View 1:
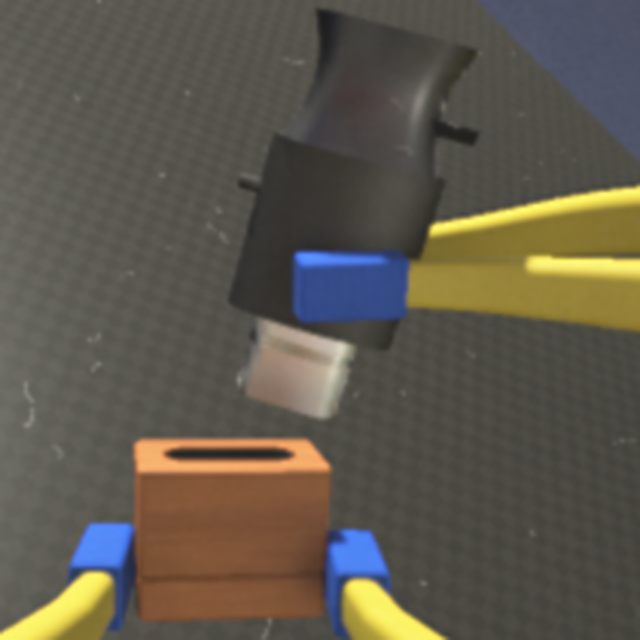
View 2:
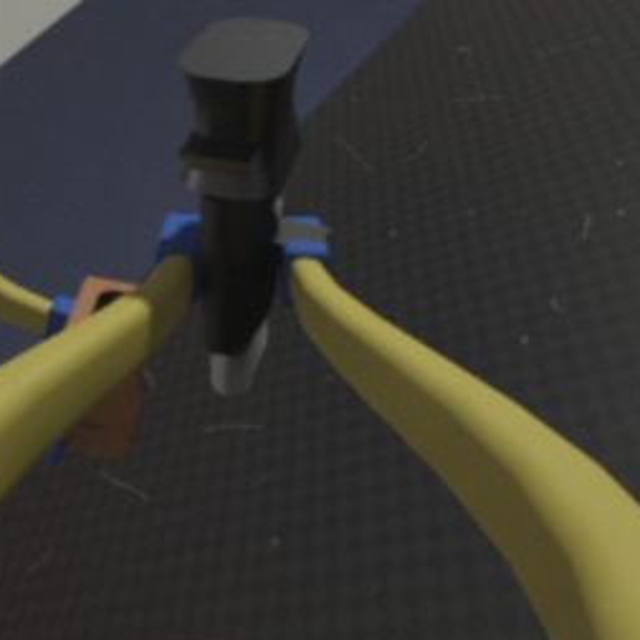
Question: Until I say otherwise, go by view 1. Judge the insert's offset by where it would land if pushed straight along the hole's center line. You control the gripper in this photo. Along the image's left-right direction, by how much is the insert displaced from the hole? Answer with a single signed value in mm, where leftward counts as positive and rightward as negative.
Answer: -9 mm

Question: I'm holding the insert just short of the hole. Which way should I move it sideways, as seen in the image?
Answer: Left.

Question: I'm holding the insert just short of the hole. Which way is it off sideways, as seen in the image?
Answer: Right.

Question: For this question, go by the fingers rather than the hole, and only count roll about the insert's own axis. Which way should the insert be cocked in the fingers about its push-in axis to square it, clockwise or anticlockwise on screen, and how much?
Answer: anticlockwise, 15°

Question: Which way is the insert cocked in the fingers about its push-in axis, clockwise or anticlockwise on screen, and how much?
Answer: clockwise, 15°

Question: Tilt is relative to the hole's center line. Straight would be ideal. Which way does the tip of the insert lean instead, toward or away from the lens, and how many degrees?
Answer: Away from the lens, 8°

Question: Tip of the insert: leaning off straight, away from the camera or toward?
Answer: Away

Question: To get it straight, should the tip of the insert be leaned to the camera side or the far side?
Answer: Lean it 8° to the camera side.

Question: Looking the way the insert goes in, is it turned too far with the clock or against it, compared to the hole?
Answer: With it

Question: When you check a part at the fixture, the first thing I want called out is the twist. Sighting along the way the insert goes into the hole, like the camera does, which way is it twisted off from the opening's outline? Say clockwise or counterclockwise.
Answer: clockwise

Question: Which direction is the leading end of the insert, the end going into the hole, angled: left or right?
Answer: left

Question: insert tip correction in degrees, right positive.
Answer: 14

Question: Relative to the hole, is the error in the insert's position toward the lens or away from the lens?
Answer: Away from the lens
